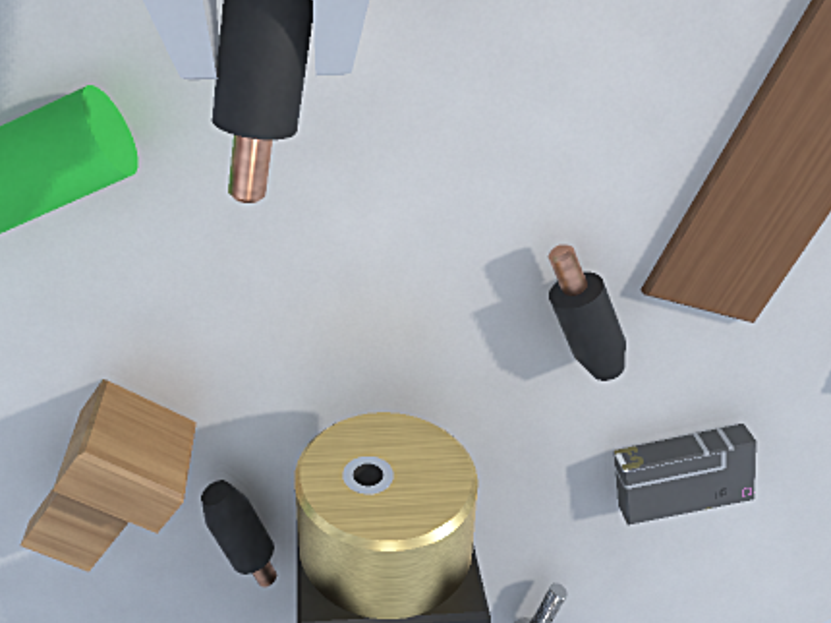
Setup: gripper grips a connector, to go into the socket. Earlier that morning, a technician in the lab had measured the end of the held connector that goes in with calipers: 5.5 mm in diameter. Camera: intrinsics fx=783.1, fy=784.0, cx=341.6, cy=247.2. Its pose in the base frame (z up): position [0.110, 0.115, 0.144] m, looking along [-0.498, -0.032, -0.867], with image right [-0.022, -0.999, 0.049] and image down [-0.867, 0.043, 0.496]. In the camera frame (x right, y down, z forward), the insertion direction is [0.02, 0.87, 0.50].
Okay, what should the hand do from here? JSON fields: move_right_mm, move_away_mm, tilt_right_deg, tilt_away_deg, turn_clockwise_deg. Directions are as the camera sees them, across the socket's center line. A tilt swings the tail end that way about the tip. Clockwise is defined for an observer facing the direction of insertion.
{"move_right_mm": 18.3, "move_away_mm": 11.0, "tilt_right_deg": -11, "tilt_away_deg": -4, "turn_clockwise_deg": 0}

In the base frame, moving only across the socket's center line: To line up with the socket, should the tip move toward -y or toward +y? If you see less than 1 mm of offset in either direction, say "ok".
-y

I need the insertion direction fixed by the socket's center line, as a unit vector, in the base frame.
[-1.00, 0.00, 0.00]

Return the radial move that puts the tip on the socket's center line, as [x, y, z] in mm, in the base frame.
[0.0, -18.3, -11.2]

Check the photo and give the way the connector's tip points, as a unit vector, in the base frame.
[-0.98, 0.19, 0.06]

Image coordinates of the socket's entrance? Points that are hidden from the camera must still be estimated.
(368, 474)

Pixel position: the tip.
(246, 198)

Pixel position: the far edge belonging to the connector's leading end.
(246, 193)

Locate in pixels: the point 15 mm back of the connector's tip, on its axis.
(258, 97)

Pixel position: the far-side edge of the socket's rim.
(366, 463)

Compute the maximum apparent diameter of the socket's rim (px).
31

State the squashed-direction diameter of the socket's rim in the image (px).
23

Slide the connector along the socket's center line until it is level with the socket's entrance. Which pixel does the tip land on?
(276, 524)
